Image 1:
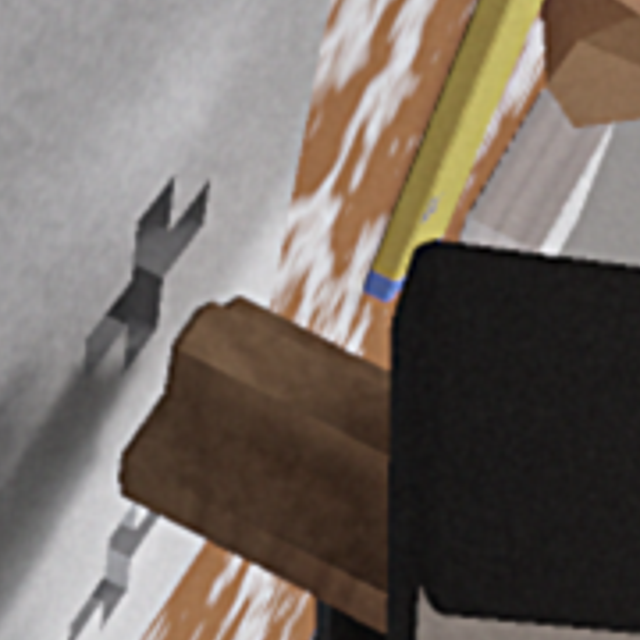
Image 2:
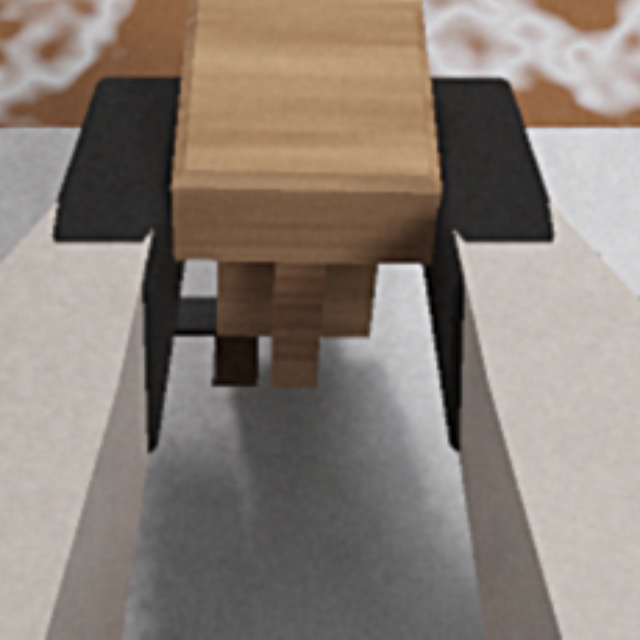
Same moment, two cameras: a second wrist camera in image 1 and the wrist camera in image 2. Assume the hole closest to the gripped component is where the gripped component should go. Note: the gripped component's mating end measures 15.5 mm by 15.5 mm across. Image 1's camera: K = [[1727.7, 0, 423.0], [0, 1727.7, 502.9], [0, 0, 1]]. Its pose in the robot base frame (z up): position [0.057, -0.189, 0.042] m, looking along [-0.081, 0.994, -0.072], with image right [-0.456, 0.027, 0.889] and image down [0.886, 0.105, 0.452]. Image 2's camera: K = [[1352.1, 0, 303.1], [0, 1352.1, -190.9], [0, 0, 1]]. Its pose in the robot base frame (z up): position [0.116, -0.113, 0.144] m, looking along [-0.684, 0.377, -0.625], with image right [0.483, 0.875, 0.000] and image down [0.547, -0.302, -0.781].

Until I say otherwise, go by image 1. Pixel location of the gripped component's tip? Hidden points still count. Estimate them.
(171,388)
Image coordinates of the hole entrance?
(148,278)
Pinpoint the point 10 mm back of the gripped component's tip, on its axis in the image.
(306,457)
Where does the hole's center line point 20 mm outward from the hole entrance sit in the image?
(425,418)
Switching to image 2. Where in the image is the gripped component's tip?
(293,320)
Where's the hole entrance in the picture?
(237,316)
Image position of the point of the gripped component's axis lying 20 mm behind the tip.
(300,201)
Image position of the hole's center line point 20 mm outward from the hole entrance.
(231,204)
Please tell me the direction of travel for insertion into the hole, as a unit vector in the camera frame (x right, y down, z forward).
[0.00, 0.78, 0.62]
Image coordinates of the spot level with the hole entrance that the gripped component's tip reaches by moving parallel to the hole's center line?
(293,340)
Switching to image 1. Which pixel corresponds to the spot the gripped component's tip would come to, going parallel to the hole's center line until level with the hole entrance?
(121,362)
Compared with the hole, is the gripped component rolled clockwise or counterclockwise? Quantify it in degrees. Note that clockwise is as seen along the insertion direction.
0°
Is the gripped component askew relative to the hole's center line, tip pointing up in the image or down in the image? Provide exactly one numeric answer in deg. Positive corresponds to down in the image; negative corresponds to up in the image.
0
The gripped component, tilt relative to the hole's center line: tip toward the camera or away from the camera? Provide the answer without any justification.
toward
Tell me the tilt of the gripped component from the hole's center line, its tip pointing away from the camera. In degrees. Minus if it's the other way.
-2
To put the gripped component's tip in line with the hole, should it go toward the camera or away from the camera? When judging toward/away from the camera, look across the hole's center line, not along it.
toward
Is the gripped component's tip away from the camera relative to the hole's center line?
yes
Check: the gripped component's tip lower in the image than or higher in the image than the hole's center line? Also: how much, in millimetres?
lower, 6 mm
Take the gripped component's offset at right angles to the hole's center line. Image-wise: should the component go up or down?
Up
